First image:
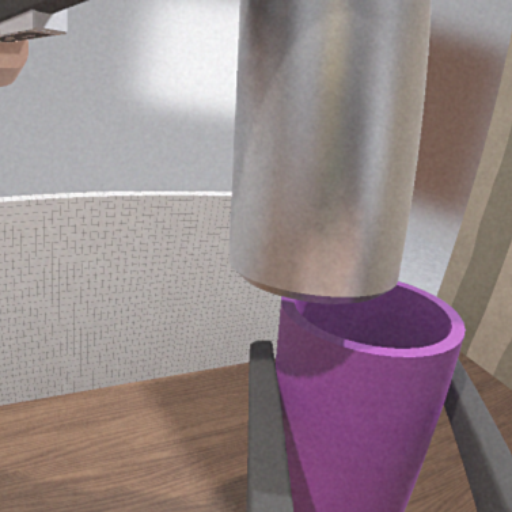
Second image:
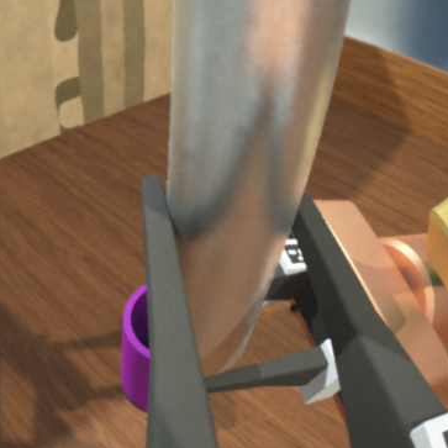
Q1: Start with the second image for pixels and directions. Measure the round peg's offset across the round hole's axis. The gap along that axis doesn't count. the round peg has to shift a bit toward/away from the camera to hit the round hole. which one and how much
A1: away, 10.0 mm
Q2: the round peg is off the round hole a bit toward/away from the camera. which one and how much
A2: toward, 10.0 mm
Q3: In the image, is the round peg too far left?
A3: No
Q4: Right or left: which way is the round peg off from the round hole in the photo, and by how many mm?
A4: Right, 10.9 mm
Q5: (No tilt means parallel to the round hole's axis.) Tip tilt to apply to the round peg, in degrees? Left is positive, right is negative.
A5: +2°
